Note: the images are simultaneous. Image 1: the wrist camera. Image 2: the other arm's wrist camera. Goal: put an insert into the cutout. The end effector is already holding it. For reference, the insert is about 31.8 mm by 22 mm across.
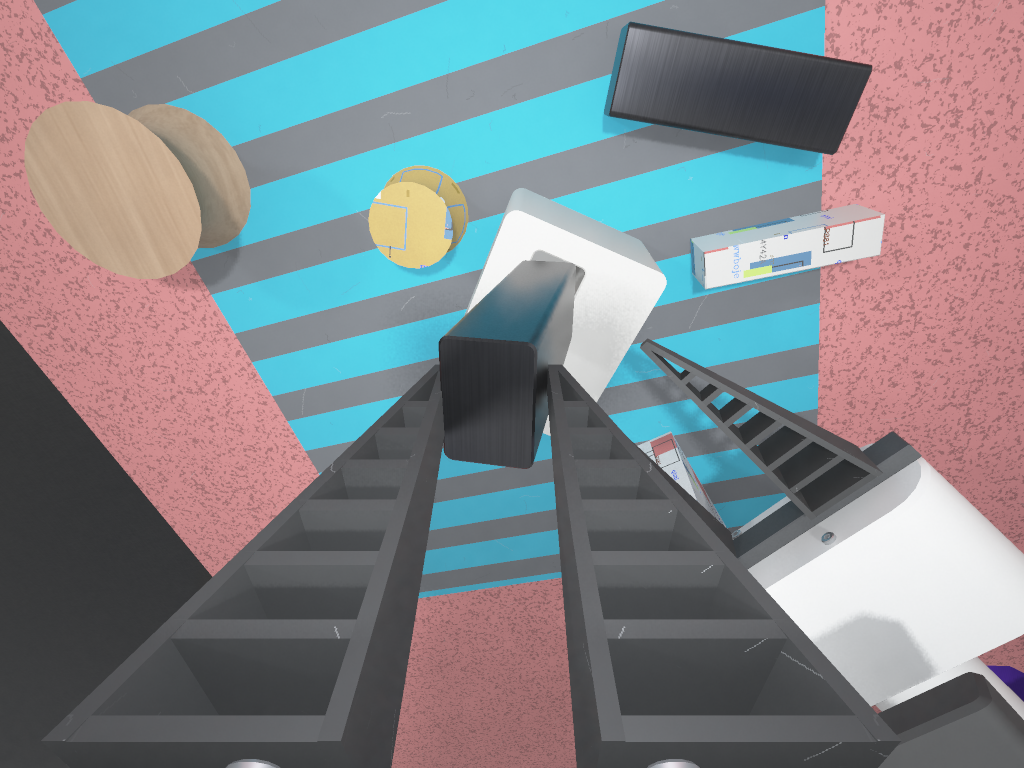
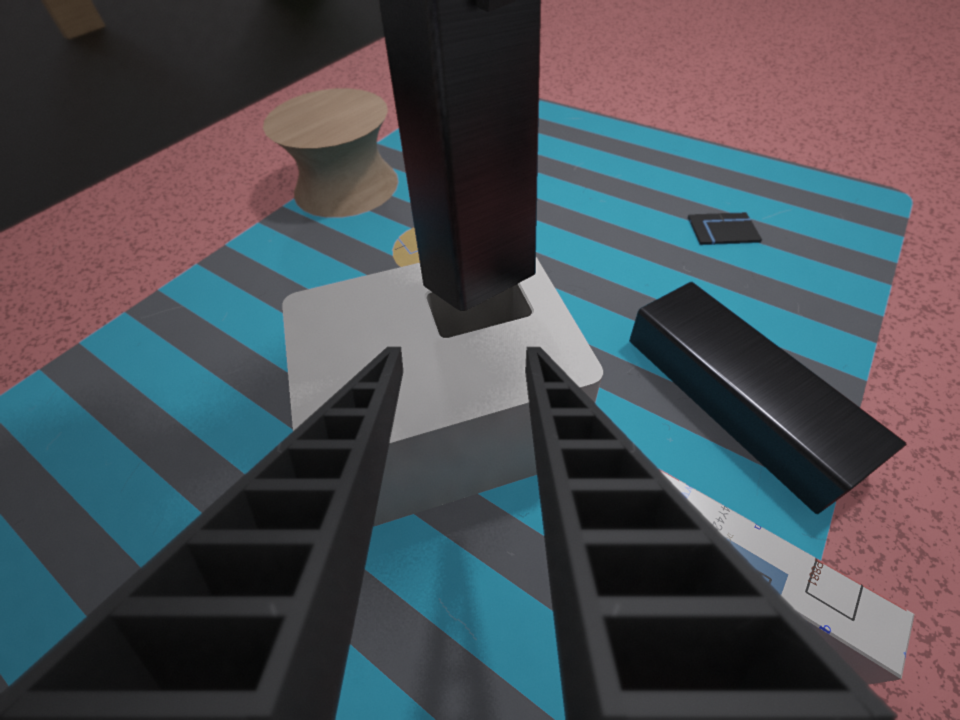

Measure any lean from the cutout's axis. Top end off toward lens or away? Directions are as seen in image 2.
away
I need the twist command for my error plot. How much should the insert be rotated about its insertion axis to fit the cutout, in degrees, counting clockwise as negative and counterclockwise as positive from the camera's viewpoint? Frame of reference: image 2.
-23°
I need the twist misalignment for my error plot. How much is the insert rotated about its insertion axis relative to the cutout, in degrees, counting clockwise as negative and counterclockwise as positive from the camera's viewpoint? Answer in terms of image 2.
23°
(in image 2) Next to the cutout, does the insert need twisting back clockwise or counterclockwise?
clockwise
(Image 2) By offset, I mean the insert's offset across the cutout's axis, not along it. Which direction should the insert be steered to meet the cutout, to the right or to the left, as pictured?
It should be steered to the left.
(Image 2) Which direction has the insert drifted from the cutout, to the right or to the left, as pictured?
It has drifted to the right.
